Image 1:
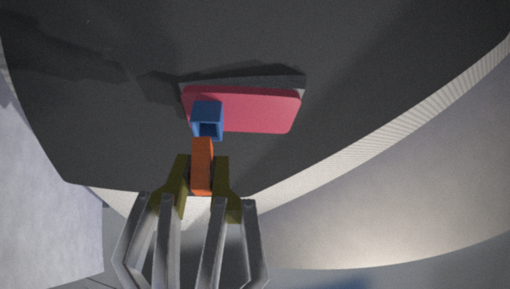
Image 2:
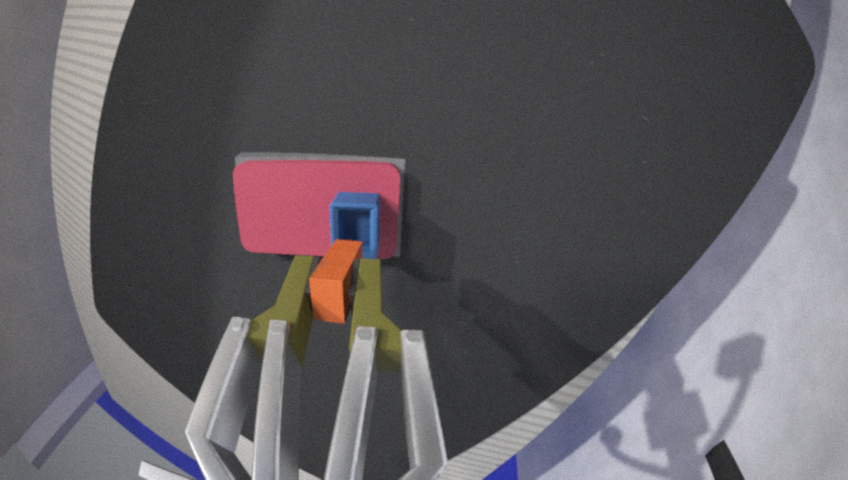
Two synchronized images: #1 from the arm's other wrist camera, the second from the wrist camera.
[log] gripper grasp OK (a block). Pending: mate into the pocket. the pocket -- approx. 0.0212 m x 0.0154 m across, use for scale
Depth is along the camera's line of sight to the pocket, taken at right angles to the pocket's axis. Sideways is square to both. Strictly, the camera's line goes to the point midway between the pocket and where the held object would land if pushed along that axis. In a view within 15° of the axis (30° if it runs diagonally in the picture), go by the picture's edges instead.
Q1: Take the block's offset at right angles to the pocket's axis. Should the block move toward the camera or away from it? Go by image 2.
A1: toward

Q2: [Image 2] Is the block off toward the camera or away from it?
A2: away

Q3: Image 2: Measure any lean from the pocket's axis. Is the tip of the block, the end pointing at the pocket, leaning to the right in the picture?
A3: Yes

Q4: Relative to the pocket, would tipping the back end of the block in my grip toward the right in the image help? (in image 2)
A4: Yes
